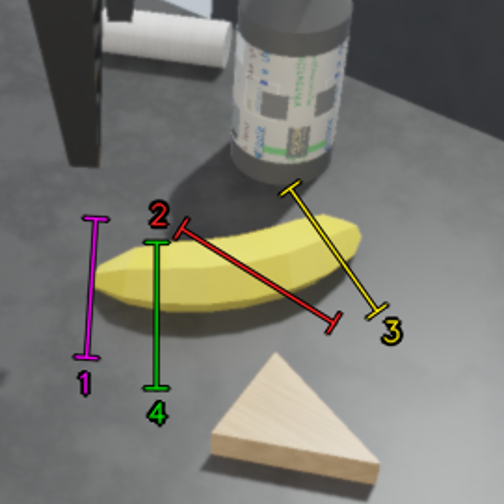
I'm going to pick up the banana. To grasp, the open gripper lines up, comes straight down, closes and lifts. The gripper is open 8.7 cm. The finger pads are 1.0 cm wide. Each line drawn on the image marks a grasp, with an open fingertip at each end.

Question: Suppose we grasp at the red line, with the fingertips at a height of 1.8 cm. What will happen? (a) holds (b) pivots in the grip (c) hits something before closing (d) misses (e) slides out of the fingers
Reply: e
